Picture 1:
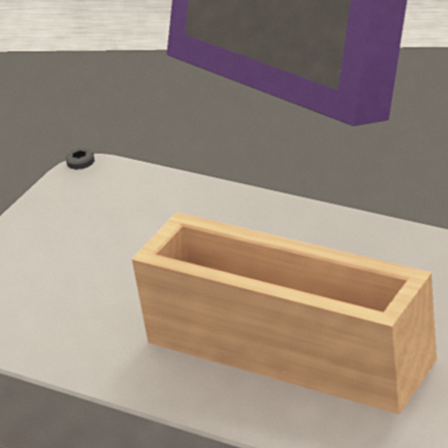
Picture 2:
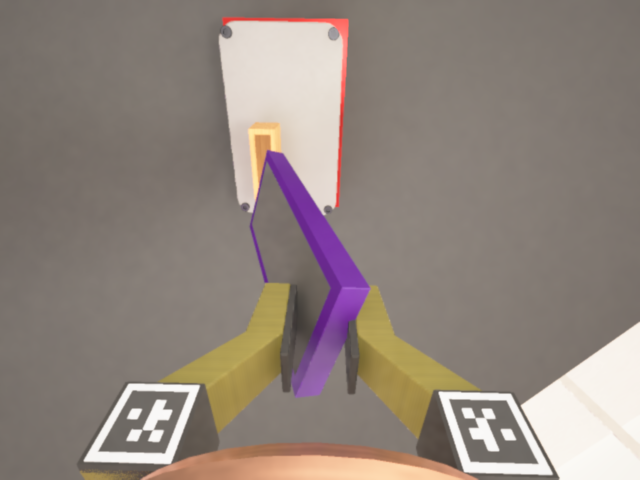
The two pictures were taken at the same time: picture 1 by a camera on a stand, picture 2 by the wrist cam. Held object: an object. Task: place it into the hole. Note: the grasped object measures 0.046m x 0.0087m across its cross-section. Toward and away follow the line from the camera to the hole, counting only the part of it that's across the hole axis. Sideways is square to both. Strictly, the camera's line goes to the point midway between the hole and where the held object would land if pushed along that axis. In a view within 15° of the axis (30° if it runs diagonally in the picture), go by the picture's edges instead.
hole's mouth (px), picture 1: (277,265)
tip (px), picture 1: (272,86)
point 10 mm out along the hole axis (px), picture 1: (272,220)
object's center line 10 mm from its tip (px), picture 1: (279,30)
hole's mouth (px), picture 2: (264,172)
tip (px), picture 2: (265,191)
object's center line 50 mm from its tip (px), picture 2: (285,240)
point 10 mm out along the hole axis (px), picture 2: (261,177)
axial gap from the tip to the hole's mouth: 33.6 mm
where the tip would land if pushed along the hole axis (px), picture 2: (275,171)
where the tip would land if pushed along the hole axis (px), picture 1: (291,243)
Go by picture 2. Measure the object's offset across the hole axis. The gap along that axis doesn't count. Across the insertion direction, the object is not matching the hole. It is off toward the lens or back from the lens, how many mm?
Toward the lens, 4.1 mm.
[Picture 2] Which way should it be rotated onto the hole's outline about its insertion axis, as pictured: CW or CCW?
CCW
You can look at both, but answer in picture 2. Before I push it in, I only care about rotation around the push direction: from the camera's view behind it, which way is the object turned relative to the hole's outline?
Clockwise
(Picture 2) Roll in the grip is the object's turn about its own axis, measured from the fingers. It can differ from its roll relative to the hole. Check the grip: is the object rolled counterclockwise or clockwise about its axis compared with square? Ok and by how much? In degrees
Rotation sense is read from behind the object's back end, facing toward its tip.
clockwise, 17.1°
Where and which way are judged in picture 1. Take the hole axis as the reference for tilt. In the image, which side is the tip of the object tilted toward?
Left
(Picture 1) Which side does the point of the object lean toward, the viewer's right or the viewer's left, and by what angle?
The viewer's left, 14.1°
